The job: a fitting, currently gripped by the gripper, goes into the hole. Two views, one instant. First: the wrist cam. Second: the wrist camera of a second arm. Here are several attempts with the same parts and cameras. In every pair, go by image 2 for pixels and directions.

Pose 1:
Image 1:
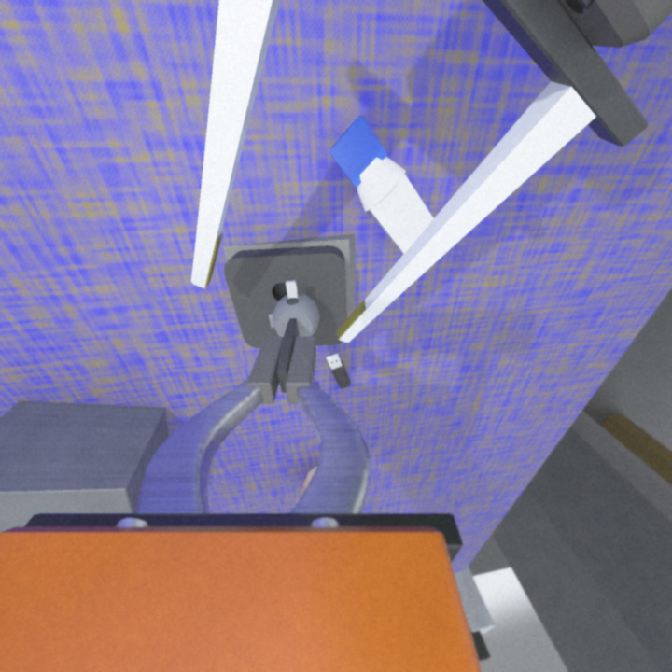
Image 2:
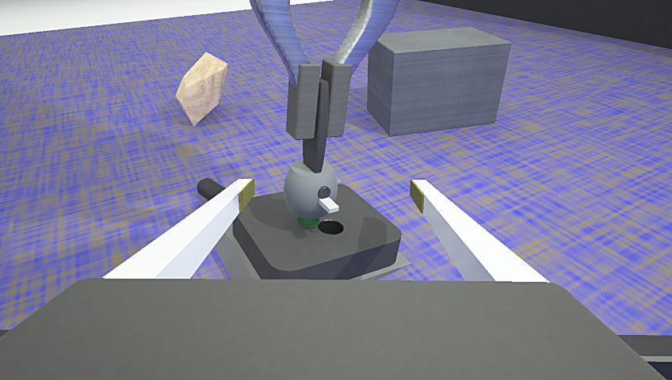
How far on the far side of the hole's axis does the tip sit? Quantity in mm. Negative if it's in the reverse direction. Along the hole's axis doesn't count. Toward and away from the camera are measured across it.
-0.4
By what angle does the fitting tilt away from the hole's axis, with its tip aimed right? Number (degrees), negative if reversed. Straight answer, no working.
1
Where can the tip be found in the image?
[308, 222]
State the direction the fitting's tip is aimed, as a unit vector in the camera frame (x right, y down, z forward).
[-0.09, 0.87, 0.48]

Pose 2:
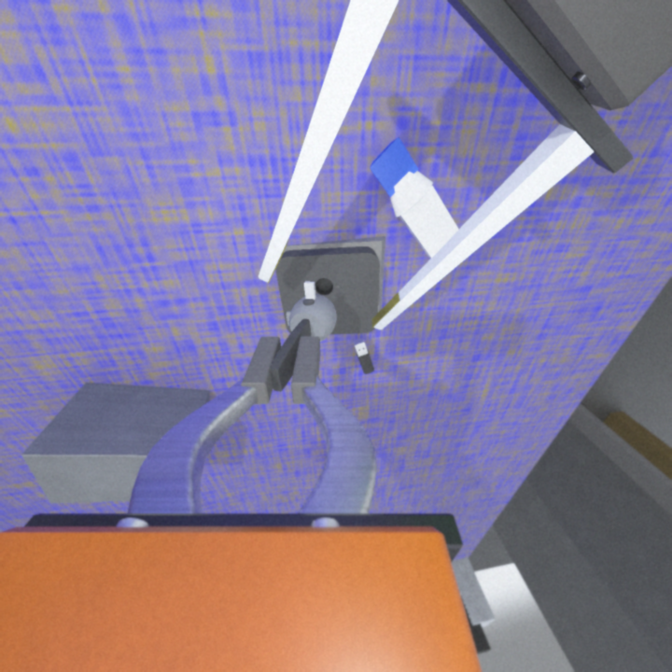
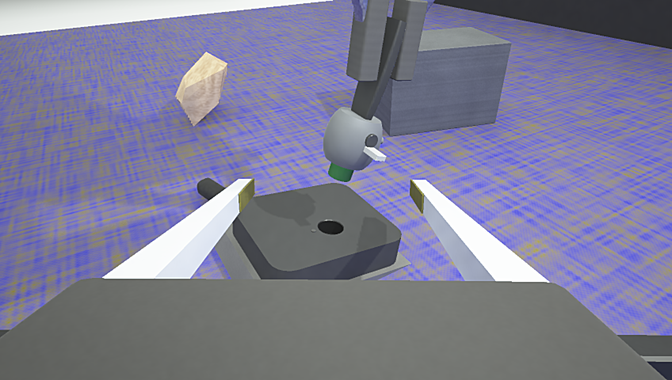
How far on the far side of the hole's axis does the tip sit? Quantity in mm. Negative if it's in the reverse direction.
-1.5
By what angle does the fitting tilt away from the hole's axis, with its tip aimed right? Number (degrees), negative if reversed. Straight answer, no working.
-12
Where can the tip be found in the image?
[339, 176]
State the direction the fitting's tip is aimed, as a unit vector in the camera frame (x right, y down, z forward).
[-0.31, 0.87, 0.37]

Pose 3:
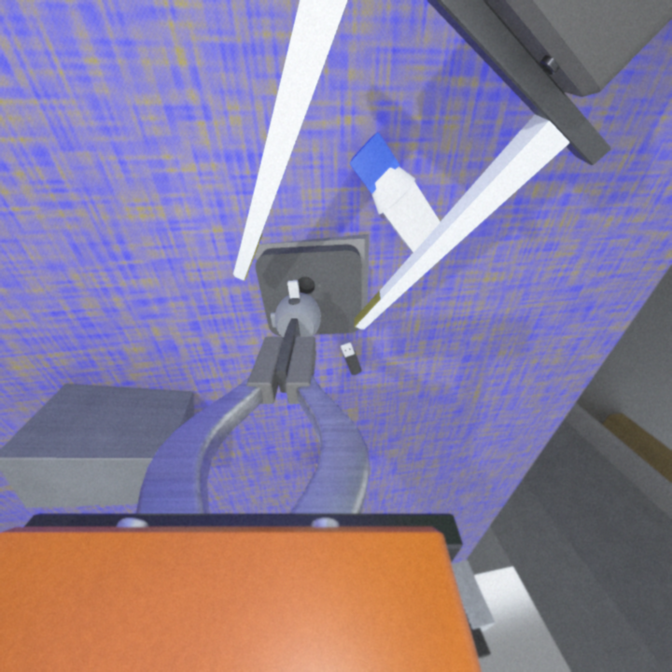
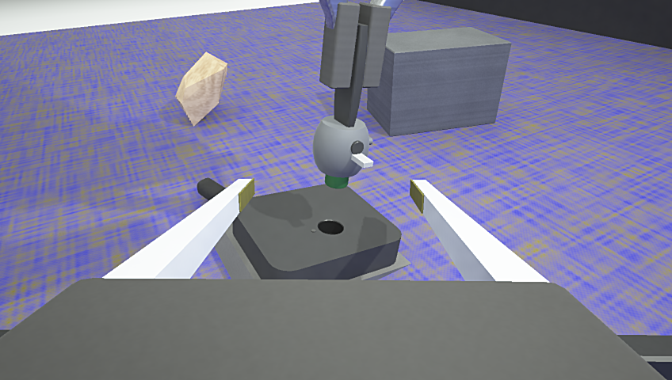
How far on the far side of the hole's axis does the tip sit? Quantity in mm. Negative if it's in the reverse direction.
0.0
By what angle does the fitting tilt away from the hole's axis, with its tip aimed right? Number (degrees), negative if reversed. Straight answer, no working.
0
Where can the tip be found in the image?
[336, 183]
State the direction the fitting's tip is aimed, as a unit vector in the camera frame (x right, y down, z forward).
[-0.11, 0.87, 0.47]

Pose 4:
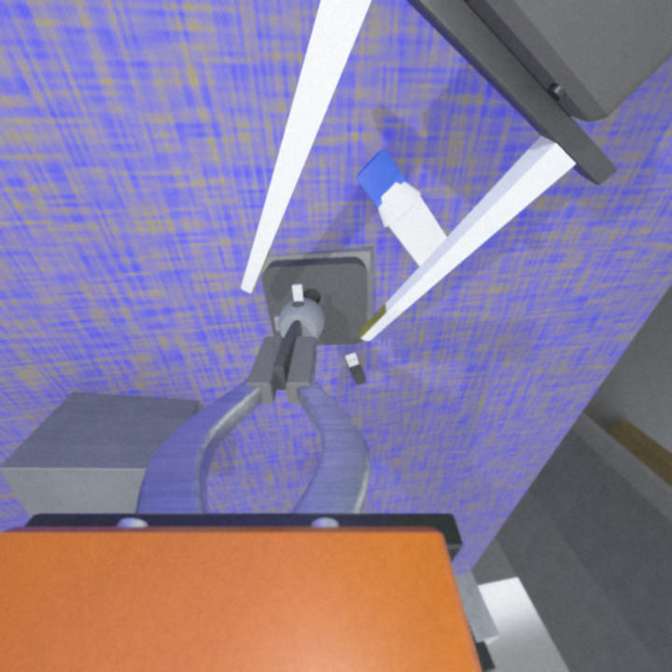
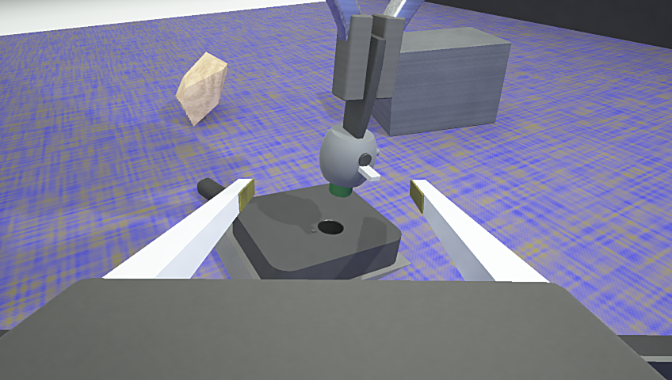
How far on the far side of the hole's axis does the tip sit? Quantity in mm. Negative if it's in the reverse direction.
-1.6
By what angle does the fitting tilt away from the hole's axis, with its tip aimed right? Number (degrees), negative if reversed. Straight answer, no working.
-4
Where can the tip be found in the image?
[339, 191]
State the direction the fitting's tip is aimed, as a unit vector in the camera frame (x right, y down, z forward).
[-0.18, 0.84, 0.51]
